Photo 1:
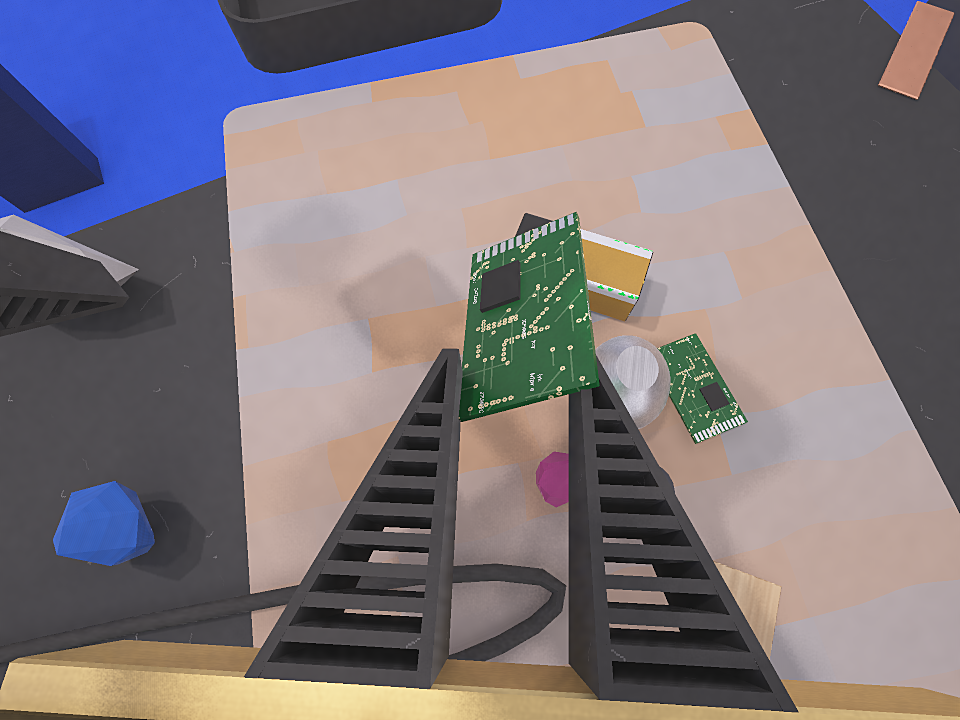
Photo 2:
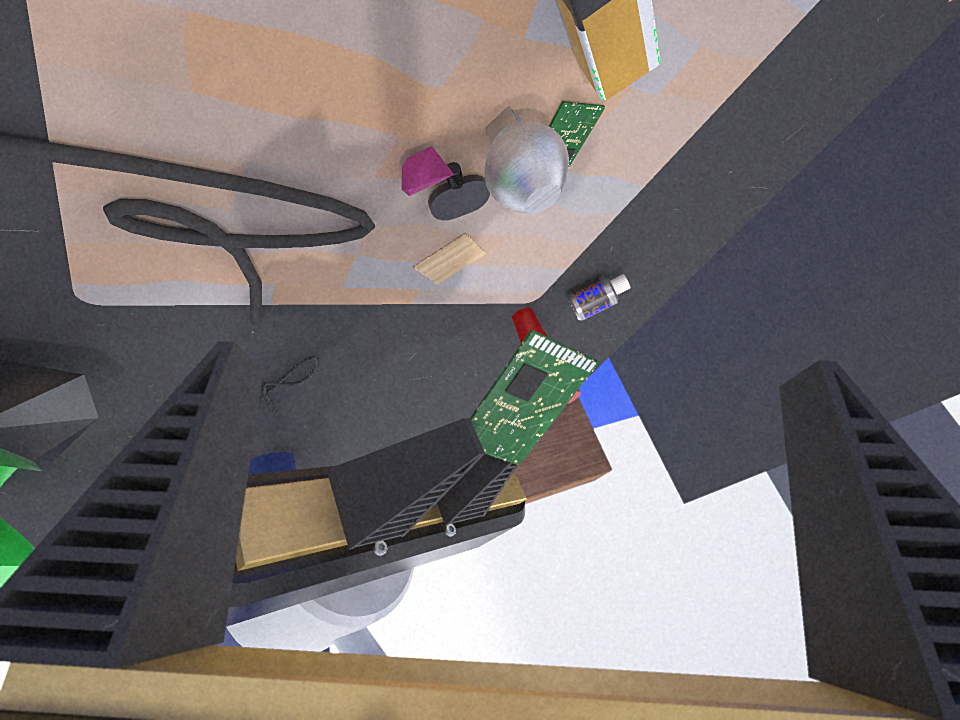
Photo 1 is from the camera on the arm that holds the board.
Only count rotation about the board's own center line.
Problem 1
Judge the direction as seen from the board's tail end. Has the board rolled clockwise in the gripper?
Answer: no

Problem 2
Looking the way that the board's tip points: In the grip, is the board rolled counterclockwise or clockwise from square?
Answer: counterclockwise

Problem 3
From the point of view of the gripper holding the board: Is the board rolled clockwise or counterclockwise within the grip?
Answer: counterclockwise
